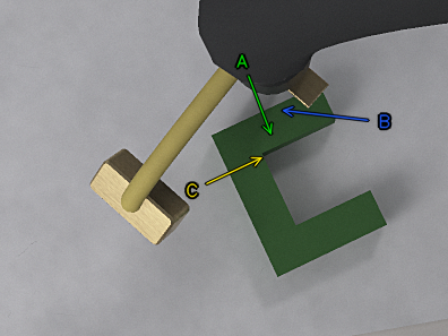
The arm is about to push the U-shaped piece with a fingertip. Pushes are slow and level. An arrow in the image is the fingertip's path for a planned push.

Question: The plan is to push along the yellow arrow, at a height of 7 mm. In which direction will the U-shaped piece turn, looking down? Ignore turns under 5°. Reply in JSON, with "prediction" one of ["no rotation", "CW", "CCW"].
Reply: {"prediction": "CW"}
